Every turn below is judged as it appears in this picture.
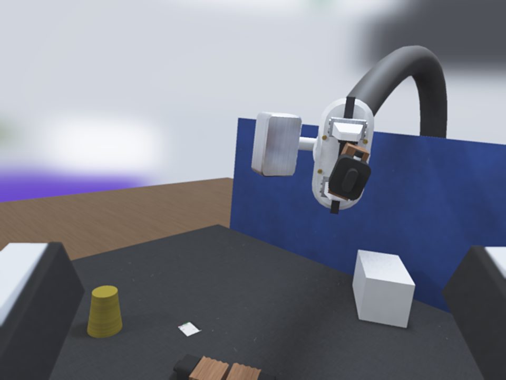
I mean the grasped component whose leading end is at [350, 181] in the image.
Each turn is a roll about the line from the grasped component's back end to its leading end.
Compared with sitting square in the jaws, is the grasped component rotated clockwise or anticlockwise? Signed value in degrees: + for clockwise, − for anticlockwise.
+15

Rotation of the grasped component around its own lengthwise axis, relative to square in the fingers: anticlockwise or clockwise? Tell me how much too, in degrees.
15 degrees clockwise

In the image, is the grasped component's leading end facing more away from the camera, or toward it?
Toward
